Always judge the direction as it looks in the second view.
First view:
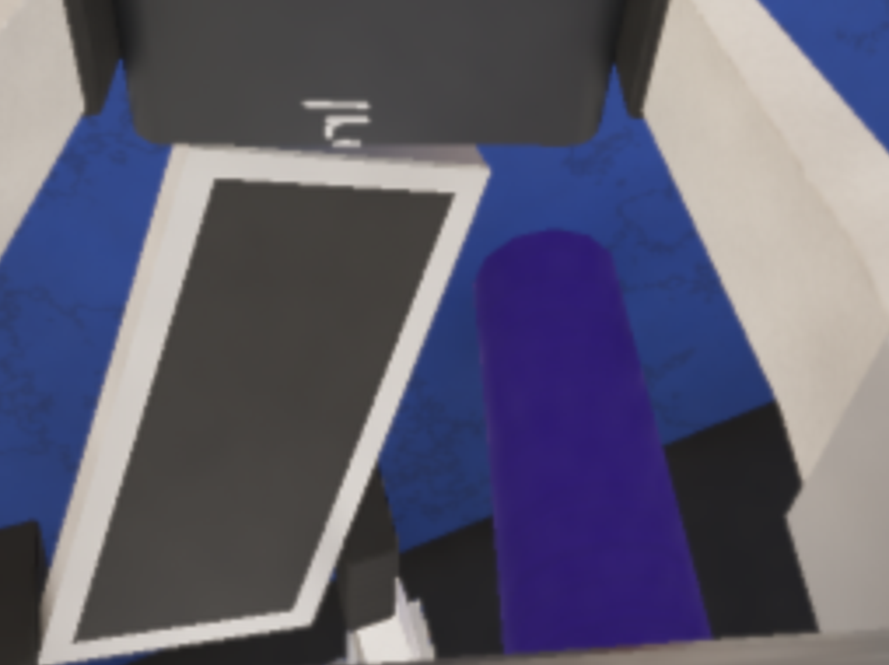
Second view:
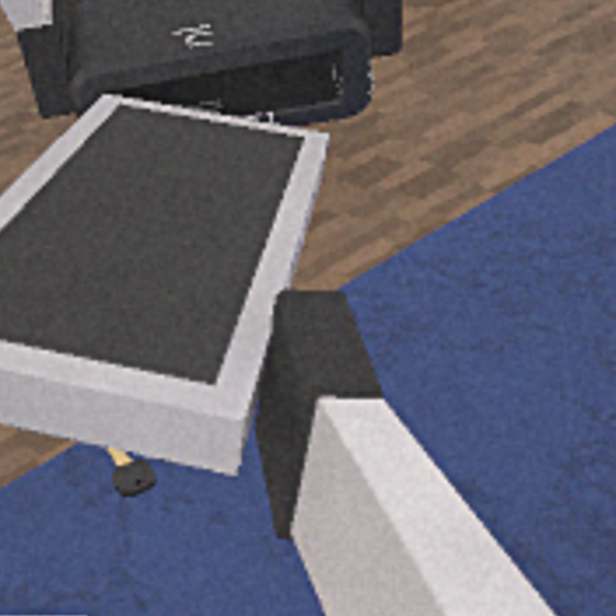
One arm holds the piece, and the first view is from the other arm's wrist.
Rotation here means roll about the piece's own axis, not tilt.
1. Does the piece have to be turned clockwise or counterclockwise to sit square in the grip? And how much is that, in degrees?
counterclockwise, 2°

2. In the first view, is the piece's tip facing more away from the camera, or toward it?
toward
